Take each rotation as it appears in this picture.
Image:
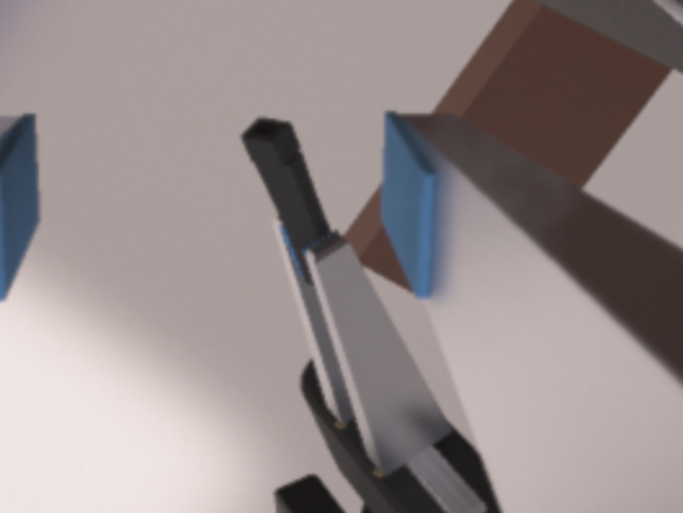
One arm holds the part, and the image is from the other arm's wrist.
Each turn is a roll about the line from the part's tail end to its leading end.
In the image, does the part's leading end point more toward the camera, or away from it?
toward
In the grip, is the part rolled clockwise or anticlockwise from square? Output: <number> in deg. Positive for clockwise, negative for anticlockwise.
-25
